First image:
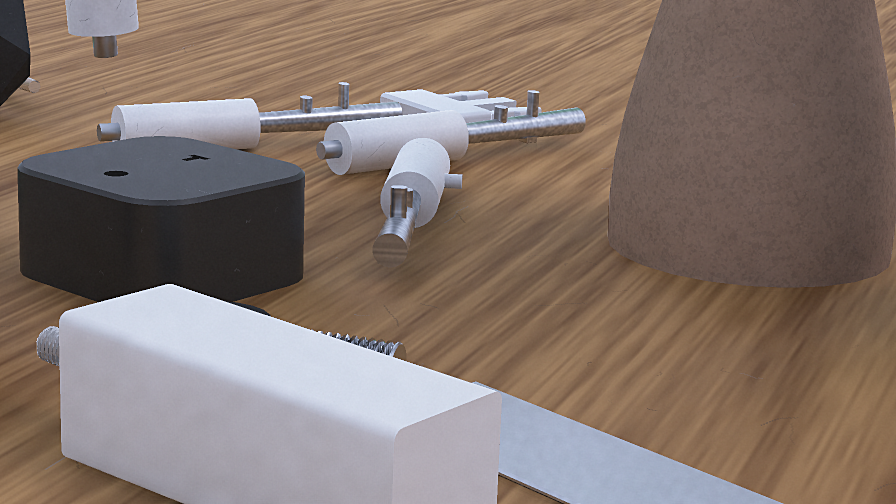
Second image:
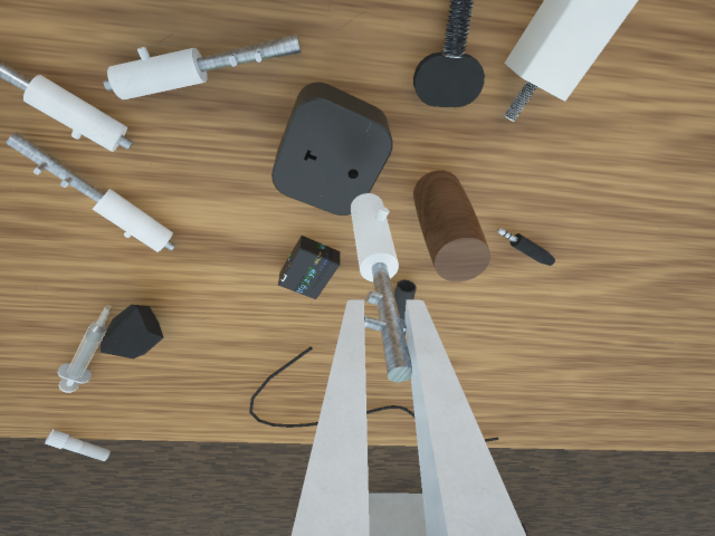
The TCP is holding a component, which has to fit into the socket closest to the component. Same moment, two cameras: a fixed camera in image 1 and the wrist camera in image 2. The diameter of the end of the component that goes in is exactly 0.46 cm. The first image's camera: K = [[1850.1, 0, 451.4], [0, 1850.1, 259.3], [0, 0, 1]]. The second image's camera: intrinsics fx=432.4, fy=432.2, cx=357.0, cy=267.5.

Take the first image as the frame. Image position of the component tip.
(106, 55)

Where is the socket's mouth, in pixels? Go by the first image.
(116, 173)

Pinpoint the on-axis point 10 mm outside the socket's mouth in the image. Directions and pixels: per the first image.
(115, 124)

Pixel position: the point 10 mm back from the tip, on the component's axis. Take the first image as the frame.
(101, 4)

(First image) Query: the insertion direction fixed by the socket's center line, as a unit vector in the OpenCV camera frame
[-0.04, 0.96, 0.28]

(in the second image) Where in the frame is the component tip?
(365, 200)

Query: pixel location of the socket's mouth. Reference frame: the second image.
(353, 174)

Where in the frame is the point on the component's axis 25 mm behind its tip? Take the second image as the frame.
(373, 237)

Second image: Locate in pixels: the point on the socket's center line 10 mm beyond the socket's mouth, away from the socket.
(353, 184)

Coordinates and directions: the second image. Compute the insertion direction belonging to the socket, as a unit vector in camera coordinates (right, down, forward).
[-0.04, -0.63, 0.78]

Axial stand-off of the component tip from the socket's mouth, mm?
24.4 mm

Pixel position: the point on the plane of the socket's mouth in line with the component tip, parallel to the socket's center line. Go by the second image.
(362, 173)

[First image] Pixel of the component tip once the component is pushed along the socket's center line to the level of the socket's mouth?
(107, 178)

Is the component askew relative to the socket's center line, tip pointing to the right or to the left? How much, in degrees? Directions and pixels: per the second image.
3 degrees left

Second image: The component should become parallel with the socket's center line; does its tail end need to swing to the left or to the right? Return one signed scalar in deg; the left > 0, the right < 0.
3

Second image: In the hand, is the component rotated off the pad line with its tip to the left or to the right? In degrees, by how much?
6 degrees left

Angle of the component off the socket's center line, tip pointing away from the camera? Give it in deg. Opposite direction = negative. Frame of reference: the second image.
-3

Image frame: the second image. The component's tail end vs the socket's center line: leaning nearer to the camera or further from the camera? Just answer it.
Further
